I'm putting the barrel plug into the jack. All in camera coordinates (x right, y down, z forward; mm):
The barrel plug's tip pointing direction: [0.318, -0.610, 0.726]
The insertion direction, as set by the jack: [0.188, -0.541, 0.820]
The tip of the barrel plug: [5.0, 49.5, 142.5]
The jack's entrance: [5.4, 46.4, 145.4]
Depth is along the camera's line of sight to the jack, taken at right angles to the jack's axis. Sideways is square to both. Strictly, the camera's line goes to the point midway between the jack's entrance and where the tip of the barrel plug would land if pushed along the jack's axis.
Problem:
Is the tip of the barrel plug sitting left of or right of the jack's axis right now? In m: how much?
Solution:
right, 0.0004 m

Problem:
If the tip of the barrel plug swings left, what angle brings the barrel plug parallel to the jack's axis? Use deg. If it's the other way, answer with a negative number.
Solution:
7.1

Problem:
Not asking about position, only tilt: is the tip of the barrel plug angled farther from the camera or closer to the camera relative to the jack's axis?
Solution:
closer

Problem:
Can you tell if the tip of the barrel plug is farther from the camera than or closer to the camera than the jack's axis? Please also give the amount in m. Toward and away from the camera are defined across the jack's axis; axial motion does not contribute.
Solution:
farther, 0.0010 m
